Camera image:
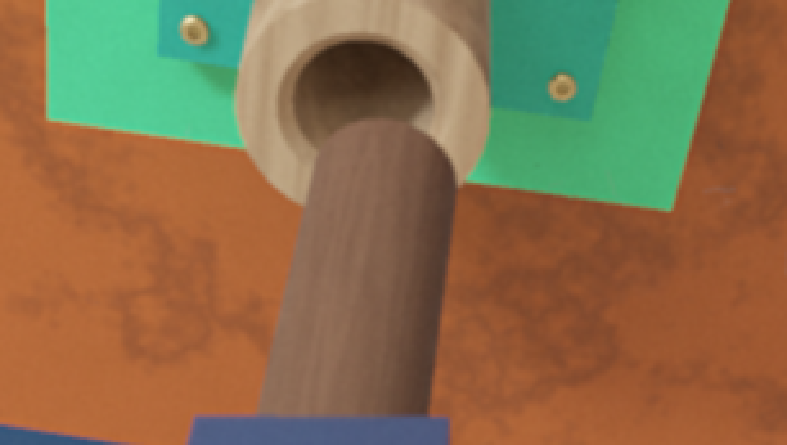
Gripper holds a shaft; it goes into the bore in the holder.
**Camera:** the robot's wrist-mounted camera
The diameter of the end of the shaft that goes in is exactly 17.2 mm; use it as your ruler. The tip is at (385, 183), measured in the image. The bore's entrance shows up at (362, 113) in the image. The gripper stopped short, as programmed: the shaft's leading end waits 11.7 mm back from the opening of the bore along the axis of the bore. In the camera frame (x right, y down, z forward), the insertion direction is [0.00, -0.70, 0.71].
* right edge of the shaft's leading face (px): (457, 194)
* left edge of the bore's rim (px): (291, 104)
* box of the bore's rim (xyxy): [291, 46, 434, 175]
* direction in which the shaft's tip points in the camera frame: [0.06, -0.72, 0.69]
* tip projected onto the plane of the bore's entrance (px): (389, 132)
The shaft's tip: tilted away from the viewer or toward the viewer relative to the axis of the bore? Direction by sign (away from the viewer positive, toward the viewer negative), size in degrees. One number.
-2
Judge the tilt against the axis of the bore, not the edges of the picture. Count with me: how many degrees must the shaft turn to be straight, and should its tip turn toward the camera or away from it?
2 degrees, away from the camera.
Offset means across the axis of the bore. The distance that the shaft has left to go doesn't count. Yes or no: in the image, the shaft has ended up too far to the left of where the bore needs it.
No
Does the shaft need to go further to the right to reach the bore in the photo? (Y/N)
N
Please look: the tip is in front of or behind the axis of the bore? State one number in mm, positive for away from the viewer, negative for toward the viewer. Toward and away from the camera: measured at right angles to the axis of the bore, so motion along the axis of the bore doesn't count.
+2.2
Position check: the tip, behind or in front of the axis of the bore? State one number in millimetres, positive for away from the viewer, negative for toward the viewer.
+2.2
